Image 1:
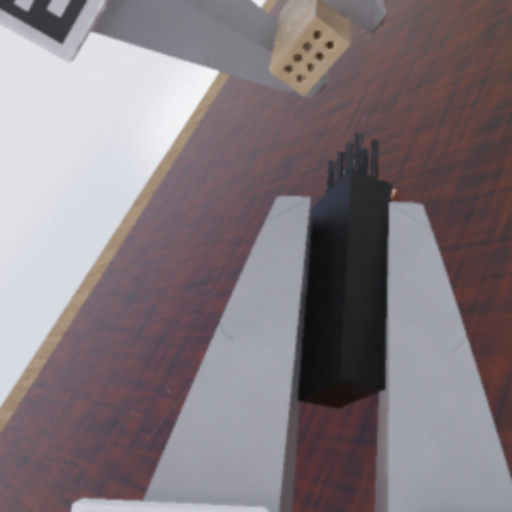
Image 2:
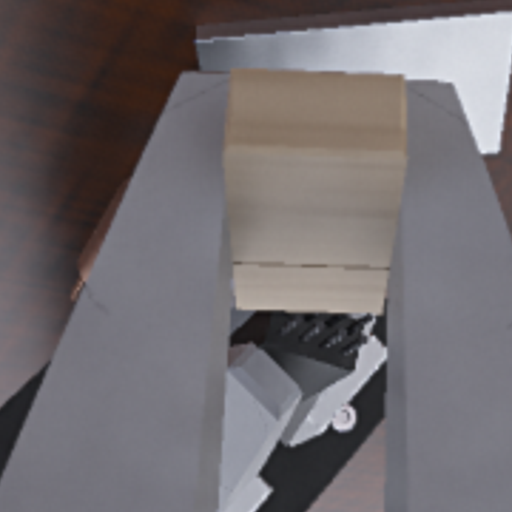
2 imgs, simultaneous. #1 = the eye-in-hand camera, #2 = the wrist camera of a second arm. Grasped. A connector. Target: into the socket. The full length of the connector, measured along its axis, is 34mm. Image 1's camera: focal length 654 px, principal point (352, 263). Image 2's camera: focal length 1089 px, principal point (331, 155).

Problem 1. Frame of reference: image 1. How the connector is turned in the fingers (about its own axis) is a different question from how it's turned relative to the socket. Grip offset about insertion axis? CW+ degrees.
+28°
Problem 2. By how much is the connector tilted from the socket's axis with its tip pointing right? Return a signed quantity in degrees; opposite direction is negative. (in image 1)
1
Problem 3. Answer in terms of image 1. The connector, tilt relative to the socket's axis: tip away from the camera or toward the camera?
Toward
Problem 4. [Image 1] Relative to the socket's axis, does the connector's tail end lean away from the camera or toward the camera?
Away
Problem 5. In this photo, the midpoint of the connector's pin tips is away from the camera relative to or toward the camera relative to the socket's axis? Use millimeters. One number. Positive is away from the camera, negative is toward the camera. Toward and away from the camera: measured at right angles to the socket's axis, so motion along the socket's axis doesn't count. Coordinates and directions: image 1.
2
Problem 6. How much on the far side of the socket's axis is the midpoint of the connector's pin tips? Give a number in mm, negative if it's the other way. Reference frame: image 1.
2
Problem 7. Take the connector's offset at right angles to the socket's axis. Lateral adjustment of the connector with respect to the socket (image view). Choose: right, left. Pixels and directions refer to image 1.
Left
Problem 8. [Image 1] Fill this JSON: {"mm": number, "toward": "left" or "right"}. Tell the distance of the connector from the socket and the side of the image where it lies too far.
{"mm": 7, "toward": "right"}
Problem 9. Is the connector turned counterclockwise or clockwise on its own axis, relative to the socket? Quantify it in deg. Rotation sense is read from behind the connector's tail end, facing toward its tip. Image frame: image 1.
Counterclockwise, 10°
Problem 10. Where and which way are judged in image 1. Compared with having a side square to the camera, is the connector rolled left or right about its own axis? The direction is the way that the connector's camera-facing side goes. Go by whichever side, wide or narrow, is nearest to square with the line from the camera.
Right
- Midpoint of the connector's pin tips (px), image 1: (352, 152)
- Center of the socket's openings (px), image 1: (309, 57)
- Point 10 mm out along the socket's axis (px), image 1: (306, 88)
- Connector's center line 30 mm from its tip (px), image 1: (341, 358)
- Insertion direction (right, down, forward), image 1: [0.00, -0.69, 0.72]
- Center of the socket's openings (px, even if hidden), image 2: (310, 273)
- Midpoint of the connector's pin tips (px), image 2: (334, 317)
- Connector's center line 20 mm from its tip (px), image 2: (284, 355)
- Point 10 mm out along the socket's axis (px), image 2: (308, 323)
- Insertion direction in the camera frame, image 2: [0.03, -0.56, -0.83]
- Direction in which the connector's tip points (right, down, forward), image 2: [0.31, -0.36, -0.88]
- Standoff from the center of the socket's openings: 23 mm
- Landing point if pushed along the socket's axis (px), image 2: (343, 205)
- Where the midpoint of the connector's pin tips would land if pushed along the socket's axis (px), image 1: (352, 71)
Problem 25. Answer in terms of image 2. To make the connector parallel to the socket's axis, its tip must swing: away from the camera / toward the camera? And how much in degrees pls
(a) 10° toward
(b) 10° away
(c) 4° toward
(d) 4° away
b
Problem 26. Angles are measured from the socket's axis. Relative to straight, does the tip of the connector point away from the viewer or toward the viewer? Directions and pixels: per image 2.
toward
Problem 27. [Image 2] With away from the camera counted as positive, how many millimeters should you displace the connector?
-7 mm
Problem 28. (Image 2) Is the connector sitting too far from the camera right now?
Yes
